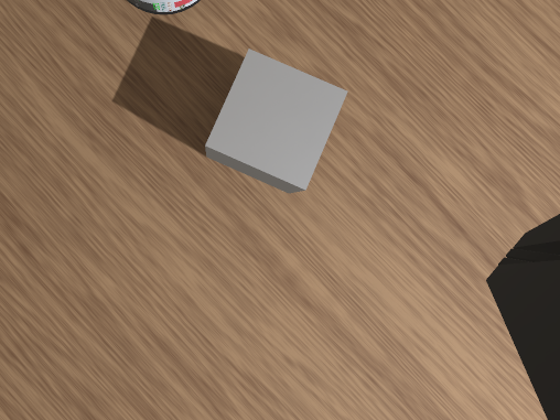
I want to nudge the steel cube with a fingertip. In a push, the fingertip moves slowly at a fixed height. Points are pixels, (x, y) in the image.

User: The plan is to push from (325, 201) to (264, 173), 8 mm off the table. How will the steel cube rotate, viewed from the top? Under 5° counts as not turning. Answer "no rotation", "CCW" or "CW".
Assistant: CW
